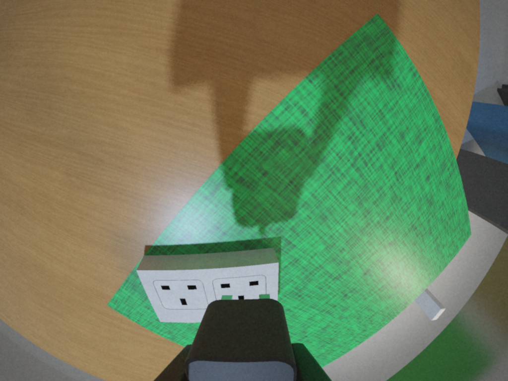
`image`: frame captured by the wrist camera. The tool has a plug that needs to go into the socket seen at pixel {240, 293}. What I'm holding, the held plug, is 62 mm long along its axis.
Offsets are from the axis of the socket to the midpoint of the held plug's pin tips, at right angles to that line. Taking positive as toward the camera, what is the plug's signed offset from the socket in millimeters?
+20.8 mm
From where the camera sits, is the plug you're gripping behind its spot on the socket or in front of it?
In front
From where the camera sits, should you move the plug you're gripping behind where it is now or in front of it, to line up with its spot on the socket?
Behind
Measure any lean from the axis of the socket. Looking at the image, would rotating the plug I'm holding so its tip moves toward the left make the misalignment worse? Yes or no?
No
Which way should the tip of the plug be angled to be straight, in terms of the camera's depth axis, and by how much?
Toward the camera, 19°
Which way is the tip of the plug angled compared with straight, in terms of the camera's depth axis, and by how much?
Away from the camera, 19°
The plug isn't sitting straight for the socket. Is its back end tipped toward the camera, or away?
Toward
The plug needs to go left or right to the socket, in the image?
Left
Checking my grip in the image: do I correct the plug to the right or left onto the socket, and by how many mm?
Left, 3.2 mm
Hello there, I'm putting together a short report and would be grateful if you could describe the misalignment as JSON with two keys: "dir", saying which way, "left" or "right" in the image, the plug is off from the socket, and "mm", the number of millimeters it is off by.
{"dir": "right", "mm": 3.2}
